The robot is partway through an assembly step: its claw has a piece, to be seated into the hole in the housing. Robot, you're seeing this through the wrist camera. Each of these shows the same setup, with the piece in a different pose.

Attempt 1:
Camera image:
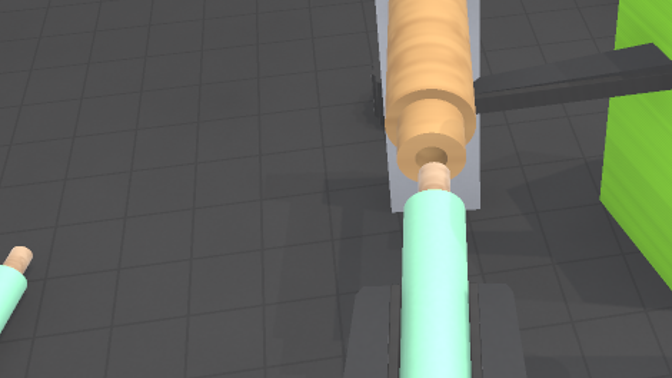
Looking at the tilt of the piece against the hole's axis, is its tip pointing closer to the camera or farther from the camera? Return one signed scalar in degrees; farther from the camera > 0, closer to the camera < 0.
-3
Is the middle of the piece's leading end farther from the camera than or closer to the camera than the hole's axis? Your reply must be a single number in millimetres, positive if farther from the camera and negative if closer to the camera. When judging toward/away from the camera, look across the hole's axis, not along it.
-7
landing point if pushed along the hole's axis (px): (432, 124)

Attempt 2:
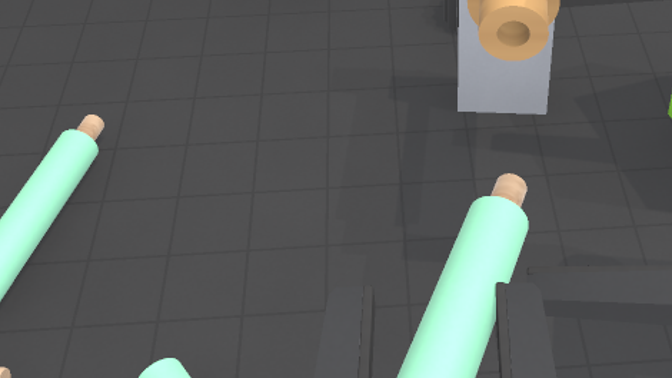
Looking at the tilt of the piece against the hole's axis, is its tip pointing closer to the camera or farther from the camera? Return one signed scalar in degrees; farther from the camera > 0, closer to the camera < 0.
4
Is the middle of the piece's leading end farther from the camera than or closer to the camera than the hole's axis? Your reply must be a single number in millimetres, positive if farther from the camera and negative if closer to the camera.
10
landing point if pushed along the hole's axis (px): (512, 81)

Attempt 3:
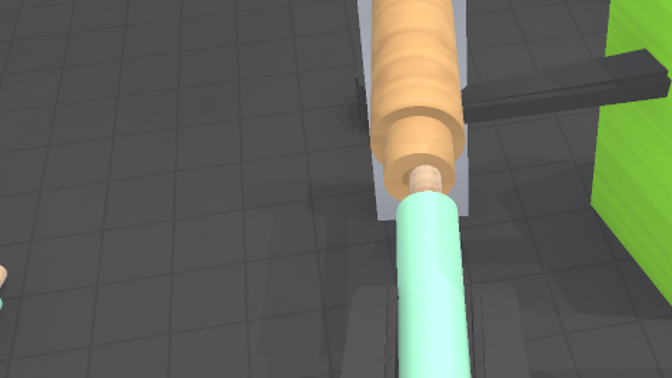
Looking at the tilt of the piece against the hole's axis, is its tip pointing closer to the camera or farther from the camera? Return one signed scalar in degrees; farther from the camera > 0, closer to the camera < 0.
0
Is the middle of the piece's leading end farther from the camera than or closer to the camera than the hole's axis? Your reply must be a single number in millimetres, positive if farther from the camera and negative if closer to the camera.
-5
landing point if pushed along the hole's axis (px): (424, 156)

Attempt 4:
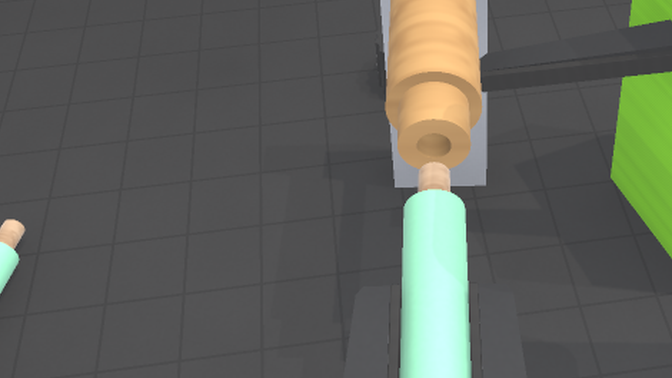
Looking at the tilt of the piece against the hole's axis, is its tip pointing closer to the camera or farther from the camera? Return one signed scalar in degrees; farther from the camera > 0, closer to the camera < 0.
0
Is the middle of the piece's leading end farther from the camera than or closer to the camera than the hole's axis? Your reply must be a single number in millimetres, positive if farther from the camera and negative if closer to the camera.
0
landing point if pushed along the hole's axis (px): (434, 145)

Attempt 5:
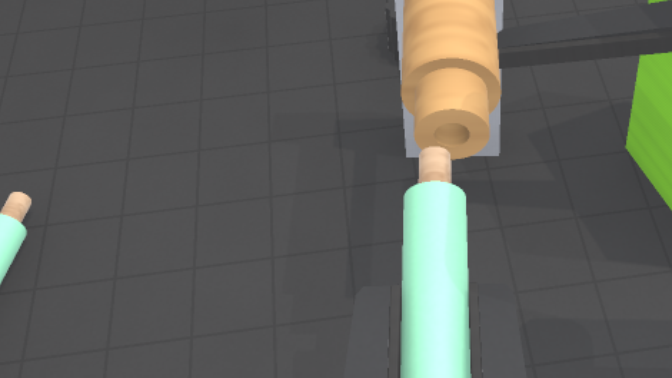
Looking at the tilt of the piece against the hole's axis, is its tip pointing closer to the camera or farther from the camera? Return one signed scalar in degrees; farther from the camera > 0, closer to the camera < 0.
-6
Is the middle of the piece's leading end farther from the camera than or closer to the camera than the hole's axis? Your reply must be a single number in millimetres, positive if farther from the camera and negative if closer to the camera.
0
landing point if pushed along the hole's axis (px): (434, 137)

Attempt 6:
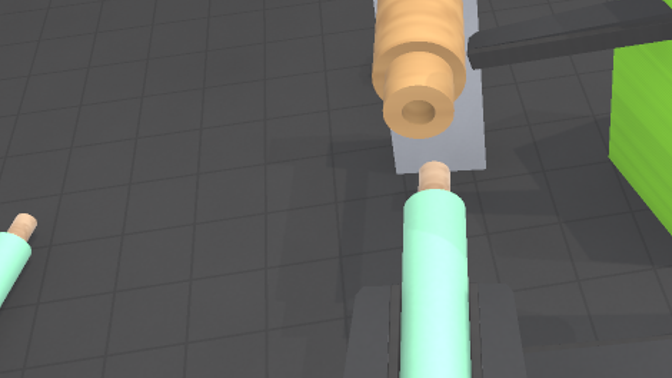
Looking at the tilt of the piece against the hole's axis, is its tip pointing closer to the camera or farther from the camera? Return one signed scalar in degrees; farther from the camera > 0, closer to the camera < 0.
-2
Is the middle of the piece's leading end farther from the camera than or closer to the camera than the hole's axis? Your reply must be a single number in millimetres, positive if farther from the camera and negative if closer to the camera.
1
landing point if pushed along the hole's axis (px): (434, 117)

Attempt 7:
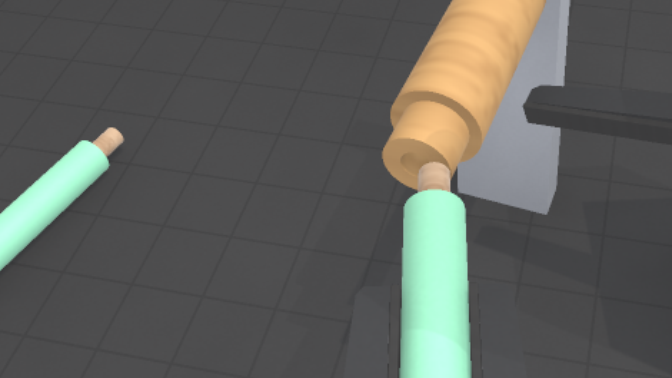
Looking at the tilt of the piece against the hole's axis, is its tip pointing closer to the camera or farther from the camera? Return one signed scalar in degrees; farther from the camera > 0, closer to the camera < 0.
8
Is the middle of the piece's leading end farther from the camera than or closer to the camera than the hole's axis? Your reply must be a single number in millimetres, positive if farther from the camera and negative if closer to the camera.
-3
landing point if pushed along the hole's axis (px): (438, 164)
